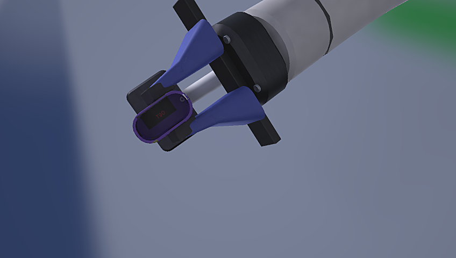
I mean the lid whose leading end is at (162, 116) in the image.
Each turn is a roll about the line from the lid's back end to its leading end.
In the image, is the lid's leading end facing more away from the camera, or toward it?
Toward
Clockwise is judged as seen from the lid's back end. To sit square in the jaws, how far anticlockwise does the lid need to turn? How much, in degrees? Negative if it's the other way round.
3
